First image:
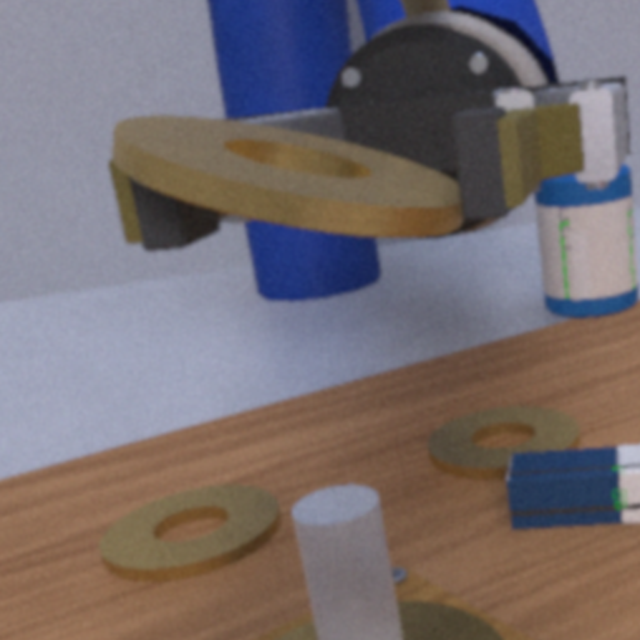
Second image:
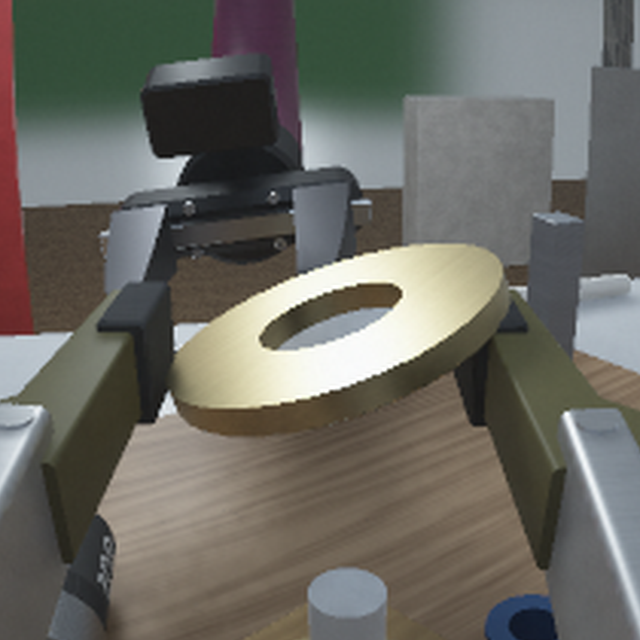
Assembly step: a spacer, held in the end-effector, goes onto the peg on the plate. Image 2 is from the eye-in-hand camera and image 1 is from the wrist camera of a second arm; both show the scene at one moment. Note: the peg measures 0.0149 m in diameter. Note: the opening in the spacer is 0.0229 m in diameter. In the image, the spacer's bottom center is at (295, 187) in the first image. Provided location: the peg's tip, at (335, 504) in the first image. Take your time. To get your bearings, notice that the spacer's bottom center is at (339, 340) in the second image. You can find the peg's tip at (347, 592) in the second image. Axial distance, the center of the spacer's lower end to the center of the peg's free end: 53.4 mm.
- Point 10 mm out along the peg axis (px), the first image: (325, 451)
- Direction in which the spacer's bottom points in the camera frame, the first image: [-0.22, 0.91, 0.35]
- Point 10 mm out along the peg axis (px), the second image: (348, 551)
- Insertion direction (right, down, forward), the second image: [0.00, 0.98, 0.21]
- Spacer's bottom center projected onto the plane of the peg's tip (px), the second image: (339, 607)
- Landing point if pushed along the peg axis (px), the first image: (350, 492)

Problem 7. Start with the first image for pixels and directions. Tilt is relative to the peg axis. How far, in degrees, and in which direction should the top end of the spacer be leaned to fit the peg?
18° to the left

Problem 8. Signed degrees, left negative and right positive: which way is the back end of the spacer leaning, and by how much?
+18°

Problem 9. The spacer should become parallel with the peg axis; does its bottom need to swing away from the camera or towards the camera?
Towards

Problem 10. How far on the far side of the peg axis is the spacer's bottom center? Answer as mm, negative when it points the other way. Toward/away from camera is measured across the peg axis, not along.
3.8

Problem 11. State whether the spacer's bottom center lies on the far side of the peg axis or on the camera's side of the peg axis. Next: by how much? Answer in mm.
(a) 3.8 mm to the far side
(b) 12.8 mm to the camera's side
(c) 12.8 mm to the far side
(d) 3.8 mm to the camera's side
a

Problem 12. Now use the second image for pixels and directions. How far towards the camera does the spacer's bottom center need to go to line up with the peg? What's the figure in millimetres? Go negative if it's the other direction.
-4.5

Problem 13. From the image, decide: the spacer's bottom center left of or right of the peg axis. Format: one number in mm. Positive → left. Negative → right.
1.6

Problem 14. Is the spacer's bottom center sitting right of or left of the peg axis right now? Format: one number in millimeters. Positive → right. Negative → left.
-1.6
